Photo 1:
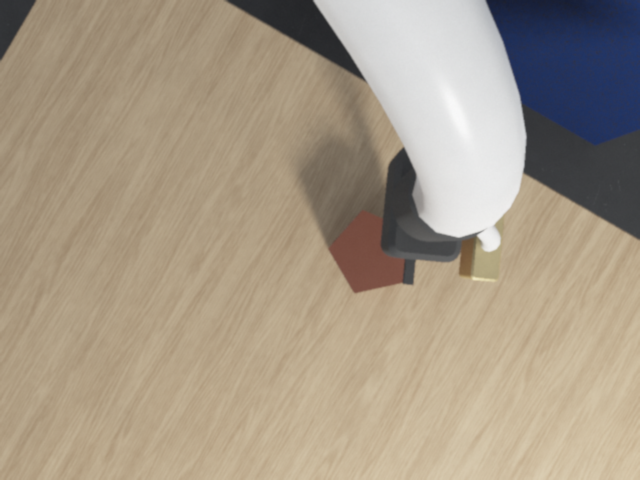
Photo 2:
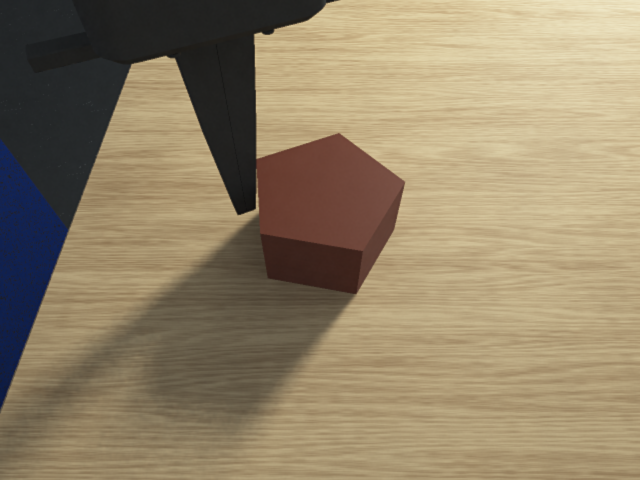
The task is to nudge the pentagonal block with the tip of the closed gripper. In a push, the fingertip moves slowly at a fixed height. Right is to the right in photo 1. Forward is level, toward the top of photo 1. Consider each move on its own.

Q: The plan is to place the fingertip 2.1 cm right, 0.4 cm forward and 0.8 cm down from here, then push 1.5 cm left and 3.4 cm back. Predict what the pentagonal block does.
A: It slides, and turns clockwise by about 20° (seen from above).

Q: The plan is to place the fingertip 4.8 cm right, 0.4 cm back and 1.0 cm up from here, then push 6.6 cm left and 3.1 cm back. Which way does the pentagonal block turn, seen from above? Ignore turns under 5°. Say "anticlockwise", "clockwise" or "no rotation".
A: no rotation

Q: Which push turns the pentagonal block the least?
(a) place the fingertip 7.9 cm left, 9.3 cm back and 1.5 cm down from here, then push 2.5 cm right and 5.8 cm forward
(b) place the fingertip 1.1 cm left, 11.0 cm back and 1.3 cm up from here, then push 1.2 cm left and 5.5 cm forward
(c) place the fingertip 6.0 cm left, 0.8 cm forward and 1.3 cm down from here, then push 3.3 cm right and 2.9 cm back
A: (b)

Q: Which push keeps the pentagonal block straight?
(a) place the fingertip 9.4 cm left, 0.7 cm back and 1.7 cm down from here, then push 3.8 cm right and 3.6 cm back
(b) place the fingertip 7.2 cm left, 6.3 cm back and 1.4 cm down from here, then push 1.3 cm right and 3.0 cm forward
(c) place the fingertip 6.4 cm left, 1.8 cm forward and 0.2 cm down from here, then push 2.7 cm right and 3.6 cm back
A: (c)

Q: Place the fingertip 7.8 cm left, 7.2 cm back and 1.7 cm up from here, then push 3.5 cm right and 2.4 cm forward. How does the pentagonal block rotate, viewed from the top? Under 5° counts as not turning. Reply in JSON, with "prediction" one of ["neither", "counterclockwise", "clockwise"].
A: {"prediction": "neither"}

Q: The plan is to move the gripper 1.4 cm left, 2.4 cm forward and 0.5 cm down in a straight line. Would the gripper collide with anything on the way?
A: No.

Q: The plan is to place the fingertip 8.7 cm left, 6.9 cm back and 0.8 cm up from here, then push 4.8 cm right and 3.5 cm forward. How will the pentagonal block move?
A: It slides, and turns clockwise by about 20° (seen from above).

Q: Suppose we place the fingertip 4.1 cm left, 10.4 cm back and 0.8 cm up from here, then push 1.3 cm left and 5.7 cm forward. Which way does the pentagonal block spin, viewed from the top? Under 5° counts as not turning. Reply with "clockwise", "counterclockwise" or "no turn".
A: clockwise

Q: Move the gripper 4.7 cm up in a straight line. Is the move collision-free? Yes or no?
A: Yes
